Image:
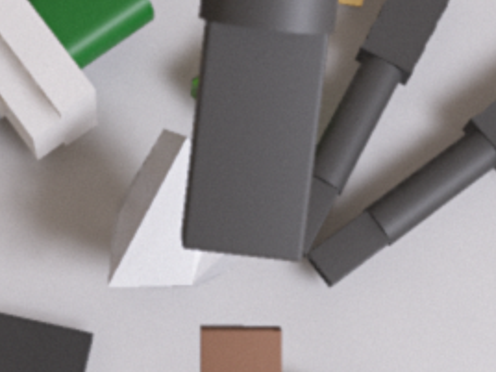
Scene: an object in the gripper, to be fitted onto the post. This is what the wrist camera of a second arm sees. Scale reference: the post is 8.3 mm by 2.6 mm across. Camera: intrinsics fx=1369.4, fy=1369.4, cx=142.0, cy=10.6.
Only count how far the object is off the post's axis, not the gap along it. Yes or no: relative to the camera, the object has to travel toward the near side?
Yes

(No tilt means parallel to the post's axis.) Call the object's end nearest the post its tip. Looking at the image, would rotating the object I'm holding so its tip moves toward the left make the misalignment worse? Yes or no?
Yes

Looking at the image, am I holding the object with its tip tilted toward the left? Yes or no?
Yes

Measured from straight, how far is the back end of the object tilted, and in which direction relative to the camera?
6°, toward the camera

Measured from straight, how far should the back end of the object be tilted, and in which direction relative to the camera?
6°, away from the camera

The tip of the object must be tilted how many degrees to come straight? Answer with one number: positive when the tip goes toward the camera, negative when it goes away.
+6°
